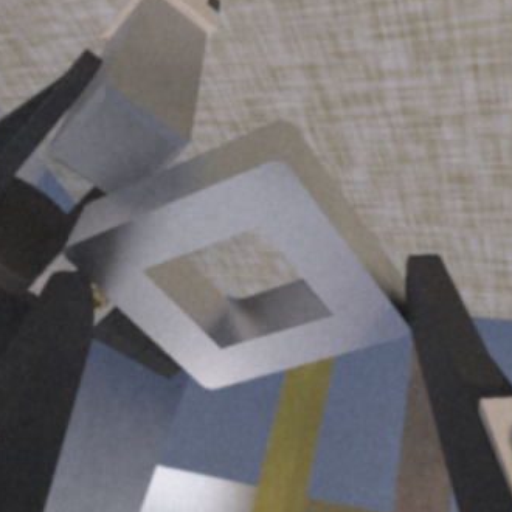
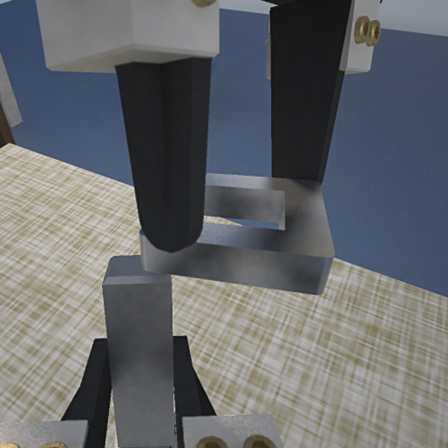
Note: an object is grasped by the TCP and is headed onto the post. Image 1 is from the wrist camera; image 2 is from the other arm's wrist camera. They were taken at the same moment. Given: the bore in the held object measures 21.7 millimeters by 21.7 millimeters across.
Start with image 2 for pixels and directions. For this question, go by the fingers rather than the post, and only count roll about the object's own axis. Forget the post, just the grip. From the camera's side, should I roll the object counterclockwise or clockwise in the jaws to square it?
clockwise
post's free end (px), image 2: [138, 264]
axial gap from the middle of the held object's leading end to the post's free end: 5.8 mm
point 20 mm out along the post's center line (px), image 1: [89, 226]
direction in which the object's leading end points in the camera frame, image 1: [0.09, -0.57, 0.82]
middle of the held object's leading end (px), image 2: [235, 237]
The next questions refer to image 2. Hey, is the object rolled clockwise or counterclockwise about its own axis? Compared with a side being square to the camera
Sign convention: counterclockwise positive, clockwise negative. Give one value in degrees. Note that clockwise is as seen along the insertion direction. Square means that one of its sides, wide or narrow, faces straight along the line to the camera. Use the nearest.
-3
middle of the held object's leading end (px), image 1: [247, 246]
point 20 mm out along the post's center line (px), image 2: [134, 188]
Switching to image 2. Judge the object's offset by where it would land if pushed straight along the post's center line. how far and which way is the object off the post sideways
25.6 mm right
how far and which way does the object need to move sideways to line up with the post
25.6 mm left
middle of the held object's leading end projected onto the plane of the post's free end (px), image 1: [246, 225]
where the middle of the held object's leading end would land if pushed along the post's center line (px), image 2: [234, 258]
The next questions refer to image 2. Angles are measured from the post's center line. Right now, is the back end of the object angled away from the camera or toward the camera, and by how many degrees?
Toward the camera, 12 degrees
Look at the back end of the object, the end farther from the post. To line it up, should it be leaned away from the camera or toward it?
Away
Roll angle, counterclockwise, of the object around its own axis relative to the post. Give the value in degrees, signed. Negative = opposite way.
-17
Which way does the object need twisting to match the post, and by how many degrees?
Counterclockwise, 17°
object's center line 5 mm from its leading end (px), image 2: [237, 221]
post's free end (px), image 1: [116, 152]
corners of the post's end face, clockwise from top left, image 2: [114, 255], [164, 254], [165, 274], [108, 276]
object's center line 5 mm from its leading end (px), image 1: [242, 269]
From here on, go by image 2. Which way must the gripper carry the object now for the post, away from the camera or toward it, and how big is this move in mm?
Toward the camera, 4.6 mm.
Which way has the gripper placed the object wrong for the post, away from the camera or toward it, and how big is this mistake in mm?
Away from the camera, 4.6 mm.
